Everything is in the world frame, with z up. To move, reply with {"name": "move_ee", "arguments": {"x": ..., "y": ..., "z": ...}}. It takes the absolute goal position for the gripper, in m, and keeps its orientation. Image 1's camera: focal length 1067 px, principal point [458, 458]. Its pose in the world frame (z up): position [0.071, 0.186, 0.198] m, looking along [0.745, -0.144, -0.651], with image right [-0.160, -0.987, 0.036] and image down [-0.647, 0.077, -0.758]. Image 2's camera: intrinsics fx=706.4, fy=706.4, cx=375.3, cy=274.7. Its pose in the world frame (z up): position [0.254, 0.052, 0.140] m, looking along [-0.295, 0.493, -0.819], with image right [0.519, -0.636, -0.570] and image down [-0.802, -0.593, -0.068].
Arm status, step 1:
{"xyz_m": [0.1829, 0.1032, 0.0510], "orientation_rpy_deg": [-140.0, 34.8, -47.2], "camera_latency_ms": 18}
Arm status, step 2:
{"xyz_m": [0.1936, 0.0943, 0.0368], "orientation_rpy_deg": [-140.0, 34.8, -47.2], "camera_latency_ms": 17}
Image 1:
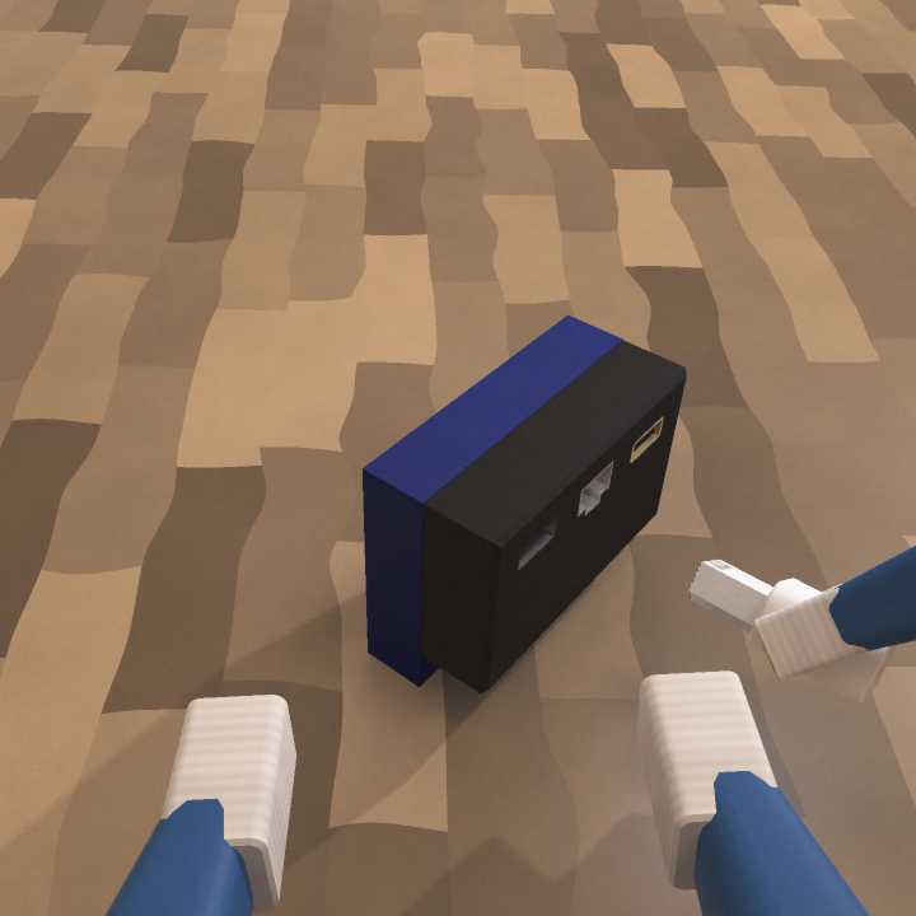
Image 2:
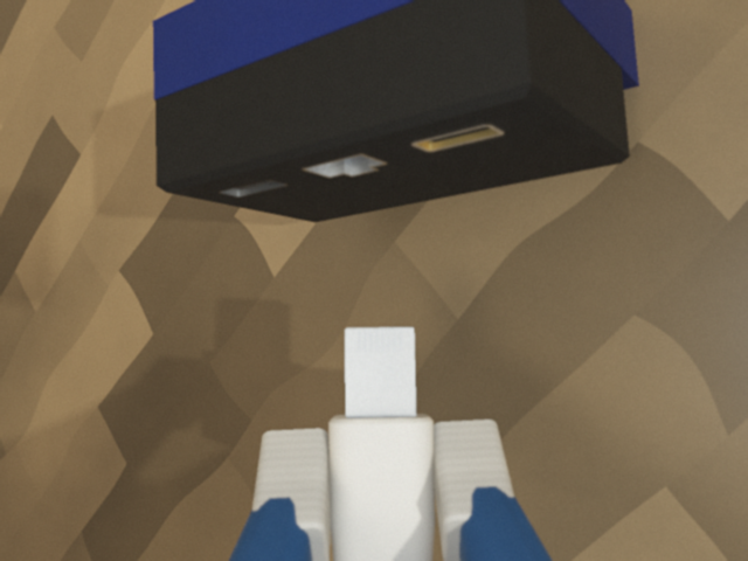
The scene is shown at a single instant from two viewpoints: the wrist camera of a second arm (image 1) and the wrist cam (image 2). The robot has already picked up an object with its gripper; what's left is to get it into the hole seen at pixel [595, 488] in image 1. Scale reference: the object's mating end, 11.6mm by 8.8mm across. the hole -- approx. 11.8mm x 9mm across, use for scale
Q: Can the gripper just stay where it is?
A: {"name": "move_ee", "arguments": {"x": 0.1936, "y": 0.0943, "z": 0.0368}}

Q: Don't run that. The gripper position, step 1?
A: [0.1829, 0.1032, 0.0510]

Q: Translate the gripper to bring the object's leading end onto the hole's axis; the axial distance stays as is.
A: {"name": "move_ee", "arguments": {"x": 0.1935, "y": 0.0944, "z": 0.0446}}

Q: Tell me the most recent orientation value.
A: [-140.0, 34.8, -47.2]
